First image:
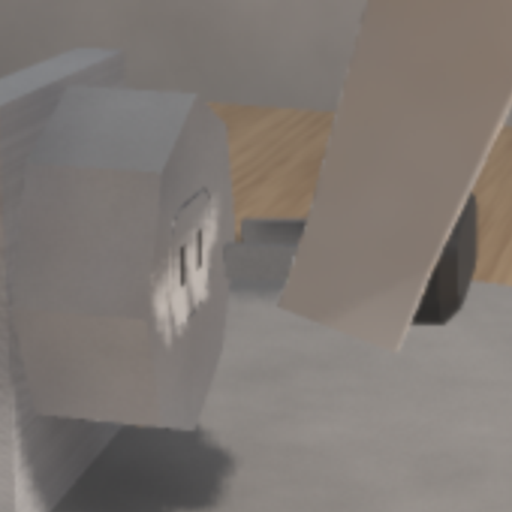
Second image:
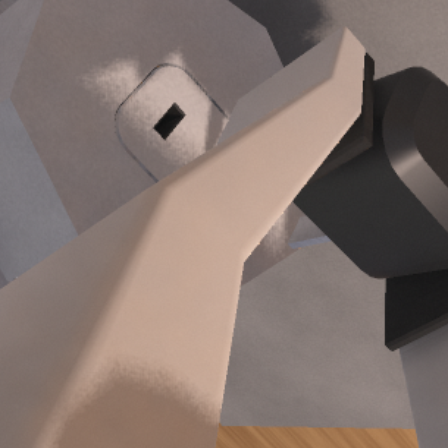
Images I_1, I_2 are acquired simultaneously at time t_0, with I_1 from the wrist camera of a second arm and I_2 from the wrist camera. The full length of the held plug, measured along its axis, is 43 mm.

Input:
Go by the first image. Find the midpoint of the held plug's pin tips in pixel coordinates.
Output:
[233, 248]

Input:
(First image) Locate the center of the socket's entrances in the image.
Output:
[191, 257]

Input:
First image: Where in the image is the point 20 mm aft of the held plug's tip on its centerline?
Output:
[340, 249]

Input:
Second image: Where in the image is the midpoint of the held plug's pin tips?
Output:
[272, 211]

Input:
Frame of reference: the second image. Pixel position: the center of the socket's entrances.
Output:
[193, 146]

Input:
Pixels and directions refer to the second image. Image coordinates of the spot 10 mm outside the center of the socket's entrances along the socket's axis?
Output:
[227, 129]

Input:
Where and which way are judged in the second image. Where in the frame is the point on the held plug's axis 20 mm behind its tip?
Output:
[354, 190]

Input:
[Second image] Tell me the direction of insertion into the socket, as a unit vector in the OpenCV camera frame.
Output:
[-0.76, 0.26, 0.60]

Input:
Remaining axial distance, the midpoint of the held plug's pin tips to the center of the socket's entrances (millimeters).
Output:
11.9 mm

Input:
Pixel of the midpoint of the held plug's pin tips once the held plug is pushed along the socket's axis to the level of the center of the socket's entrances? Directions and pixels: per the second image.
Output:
[229, 227]

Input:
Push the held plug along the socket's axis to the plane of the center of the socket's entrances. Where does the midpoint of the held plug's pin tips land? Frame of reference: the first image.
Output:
[170, 242]

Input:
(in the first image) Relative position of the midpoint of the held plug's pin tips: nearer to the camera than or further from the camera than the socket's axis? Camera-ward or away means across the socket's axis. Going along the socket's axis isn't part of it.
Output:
nearer

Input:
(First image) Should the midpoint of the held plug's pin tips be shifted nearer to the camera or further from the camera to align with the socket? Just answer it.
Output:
further

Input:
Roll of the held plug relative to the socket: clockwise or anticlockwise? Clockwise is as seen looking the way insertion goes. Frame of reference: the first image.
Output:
anticlockwise

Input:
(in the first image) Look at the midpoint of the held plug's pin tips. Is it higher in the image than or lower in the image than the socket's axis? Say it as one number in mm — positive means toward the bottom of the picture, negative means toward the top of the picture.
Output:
-2.4

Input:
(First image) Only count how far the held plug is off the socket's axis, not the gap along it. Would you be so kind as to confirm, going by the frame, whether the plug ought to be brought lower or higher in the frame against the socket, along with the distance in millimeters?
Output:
Lower, 2.4 mm

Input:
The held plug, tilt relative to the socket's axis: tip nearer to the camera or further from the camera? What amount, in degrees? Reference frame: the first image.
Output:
3° further

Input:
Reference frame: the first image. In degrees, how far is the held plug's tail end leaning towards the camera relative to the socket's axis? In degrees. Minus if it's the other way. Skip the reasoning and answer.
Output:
3

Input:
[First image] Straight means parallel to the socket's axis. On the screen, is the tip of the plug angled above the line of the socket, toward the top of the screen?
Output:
No

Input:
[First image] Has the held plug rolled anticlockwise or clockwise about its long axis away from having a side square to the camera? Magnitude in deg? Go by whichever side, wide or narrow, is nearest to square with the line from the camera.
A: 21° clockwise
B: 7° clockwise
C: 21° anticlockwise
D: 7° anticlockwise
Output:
C
